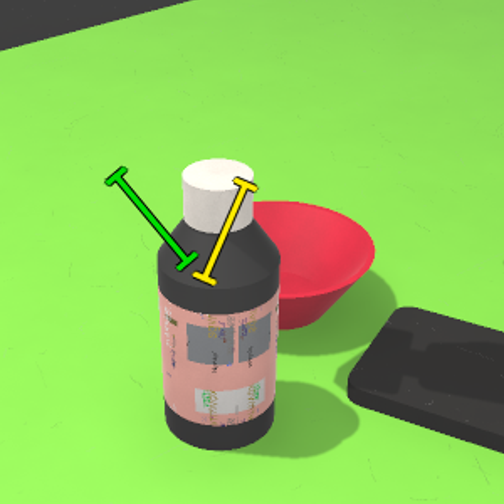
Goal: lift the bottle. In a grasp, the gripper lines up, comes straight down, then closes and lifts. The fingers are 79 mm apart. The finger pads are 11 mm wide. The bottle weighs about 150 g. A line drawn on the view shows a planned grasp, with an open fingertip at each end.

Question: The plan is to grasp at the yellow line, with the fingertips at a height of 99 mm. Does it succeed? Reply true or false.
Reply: true
